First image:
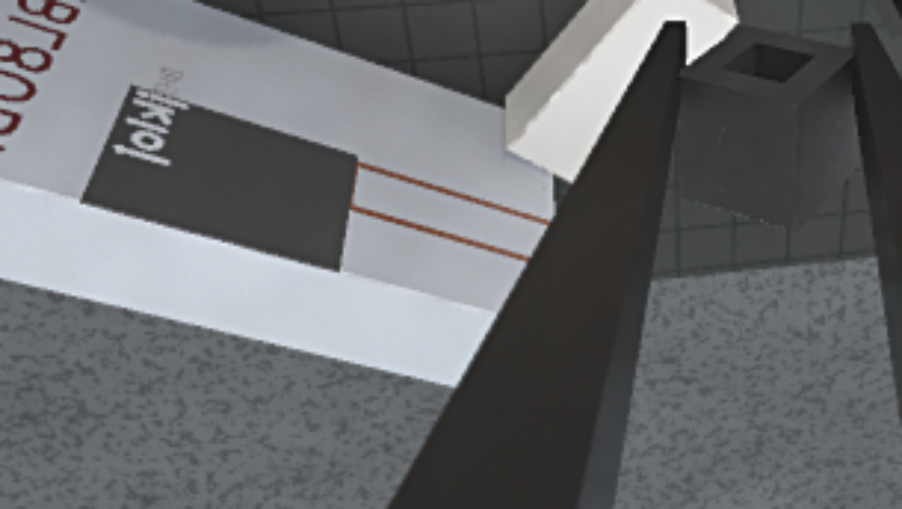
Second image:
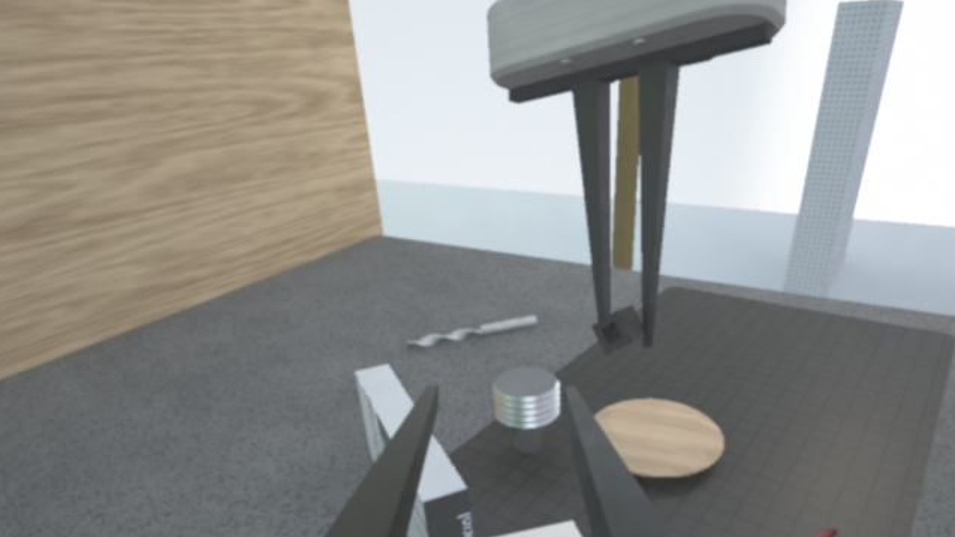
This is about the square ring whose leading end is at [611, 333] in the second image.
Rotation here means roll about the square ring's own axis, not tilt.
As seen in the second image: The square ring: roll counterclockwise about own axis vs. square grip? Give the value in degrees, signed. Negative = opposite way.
29
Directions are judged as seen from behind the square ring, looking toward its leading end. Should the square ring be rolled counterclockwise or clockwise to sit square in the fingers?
Counterclockwise
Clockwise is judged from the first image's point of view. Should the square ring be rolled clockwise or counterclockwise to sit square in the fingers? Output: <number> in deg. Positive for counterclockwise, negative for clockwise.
29
